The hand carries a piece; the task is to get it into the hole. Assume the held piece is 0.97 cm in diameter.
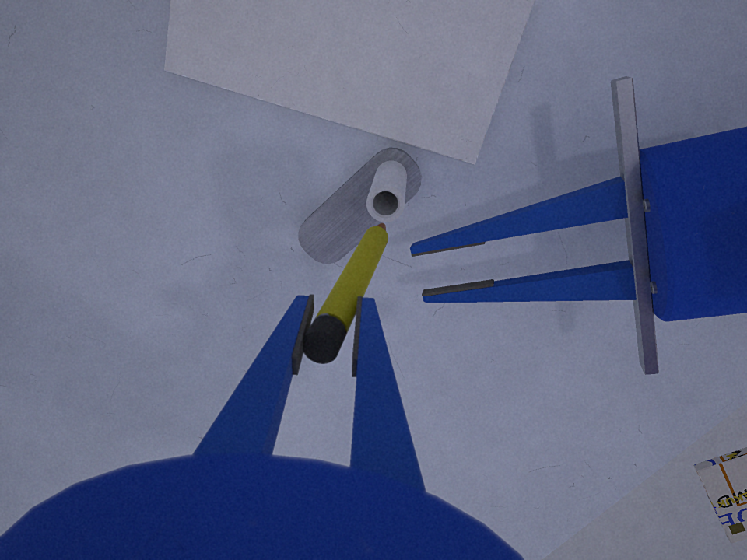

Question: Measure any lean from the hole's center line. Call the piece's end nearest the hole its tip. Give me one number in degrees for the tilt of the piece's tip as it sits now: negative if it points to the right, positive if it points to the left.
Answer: -6°
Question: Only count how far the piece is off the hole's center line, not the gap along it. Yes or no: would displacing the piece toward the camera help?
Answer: Yes
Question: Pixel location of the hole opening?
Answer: (385, 204)
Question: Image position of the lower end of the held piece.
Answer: (384, 222)
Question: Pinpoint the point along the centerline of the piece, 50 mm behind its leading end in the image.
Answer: (361, 266)
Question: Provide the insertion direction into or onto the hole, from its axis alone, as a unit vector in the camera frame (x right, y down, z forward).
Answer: [0.08, -0.42, 0.91]
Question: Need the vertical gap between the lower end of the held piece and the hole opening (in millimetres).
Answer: 2.4 mm
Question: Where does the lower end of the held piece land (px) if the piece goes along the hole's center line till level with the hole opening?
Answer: (384, 220)
